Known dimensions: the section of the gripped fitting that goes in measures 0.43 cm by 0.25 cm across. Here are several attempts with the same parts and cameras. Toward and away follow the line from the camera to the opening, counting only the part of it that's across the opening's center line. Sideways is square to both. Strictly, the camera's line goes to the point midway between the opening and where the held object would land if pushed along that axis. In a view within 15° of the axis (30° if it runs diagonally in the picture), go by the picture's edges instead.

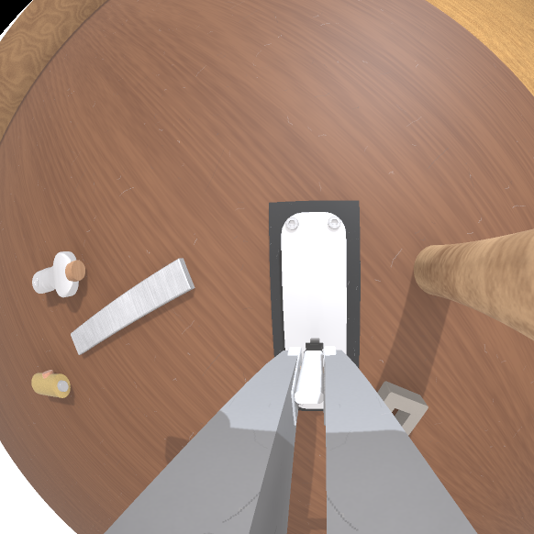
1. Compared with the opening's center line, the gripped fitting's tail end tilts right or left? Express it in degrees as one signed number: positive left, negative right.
-0.1

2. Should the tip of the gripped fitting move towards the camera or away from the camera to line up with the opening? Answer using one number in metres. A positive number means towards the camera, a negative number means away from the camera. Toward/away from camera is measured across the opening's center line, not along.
-0.0002

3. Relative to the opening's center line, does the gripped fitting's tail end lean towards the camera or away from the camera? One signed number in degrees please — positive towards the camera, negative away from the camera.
0.0

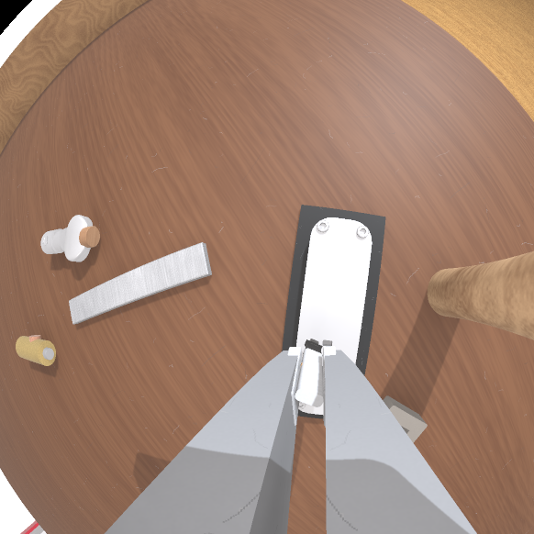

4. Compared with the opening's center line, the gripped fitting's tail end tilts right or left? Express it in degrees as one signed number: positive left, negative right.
0.2

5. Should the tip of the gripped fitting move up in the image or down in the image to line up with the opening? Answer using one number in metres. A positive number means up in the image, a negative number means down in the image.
-0.0013

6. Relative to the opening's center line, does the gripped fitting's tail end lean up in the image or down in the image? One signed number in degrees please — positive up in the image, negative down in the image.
-6.9

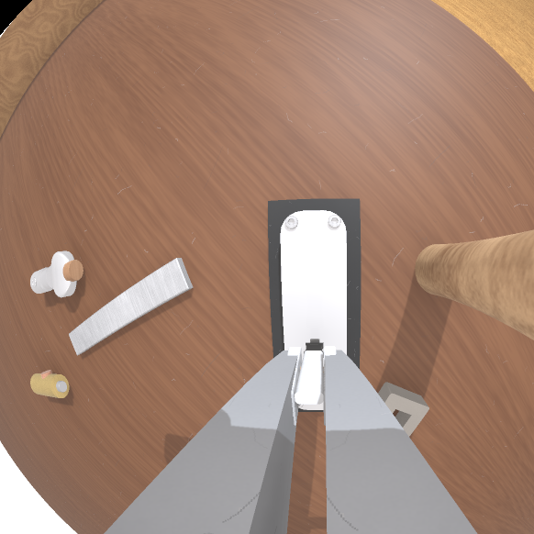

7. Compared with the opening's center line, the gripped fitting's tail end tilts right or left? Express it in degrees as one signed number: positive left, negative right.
0.0

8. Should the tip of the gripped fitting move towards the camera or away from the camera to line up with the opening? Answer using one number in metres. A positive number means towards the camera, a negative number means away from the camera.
0.0000

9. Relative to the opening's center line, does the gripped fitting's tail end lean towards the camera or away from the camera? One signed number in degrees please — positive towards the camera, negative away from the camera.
0.0

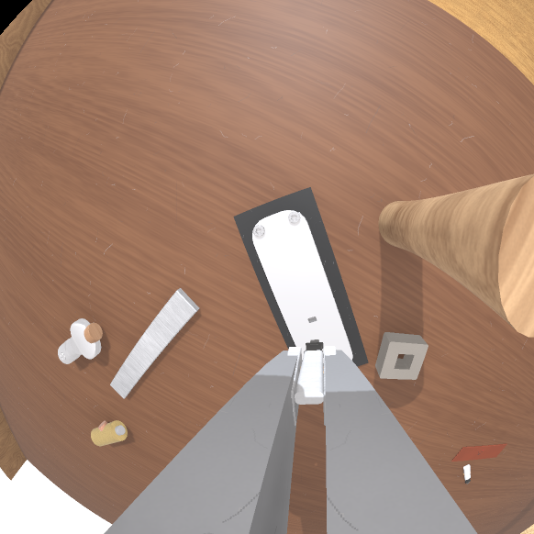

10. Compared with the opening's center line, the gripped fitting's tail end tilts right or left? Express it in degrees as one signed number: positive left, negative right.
2.6

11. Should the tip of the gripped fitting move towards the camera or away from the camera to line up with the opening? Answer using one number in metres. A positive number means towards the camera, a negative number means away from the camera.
0.0009

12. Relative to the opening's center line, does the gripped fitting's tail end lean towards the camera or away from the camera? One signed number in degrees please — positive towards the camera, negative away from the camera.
9.8

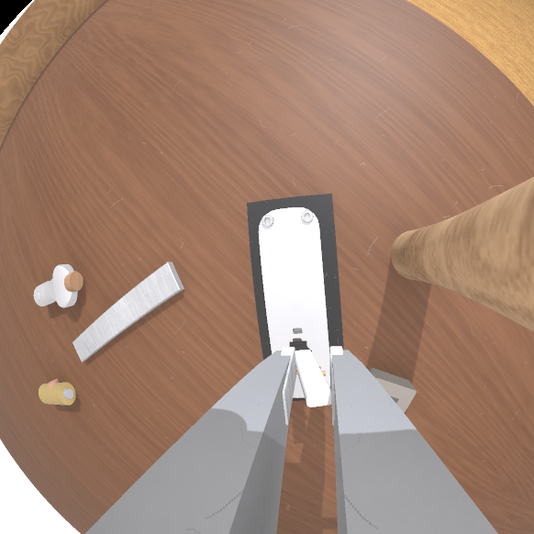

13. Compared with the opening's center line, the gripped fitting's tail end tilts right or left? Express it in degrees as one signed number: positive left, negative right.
-13.1

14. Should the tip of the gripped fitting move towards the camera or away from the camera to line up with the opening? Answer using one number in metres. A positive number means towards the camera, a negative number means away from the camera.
0.0020

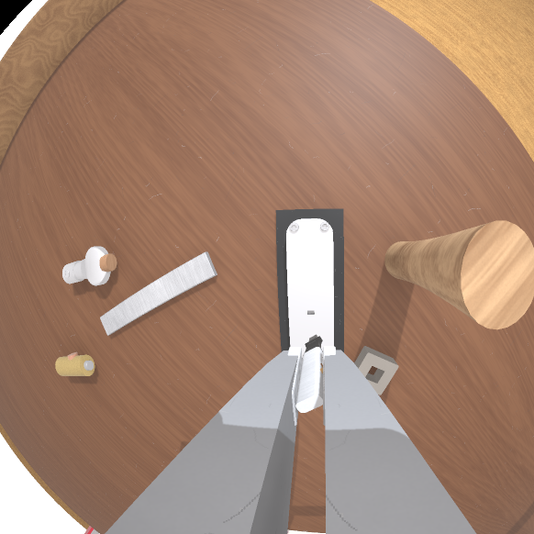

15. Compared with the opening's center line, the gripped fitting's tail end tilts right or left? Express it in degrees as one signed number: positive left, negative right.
1.3

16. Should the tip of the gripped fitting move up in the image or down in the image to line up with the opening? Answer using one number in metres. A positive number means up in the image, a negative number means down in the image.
0.0003

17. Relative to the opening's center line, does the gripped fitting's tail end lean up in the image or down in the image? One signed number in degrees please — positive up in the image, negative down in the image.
-2.8

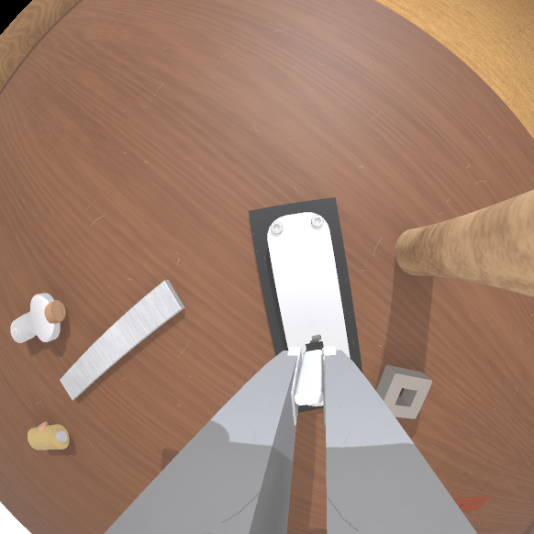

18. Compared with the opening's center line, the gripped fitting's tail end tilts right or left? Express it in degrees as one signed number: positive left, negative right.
8.2

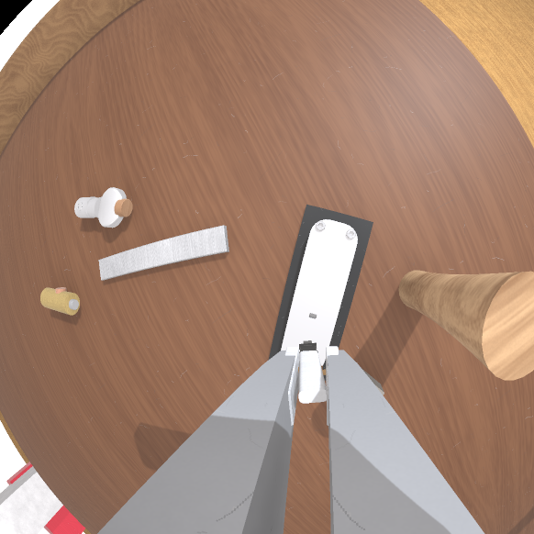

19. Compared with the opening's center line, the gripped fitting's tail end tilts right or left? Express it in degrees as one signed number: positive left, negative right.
-5.1

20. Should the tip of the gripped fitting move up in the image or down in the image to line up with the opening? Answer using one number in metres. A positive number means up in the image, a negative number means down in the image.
0.0038

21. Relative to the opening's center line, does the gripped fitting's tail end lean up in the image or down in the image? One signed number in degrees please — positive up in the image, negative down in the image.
0.8
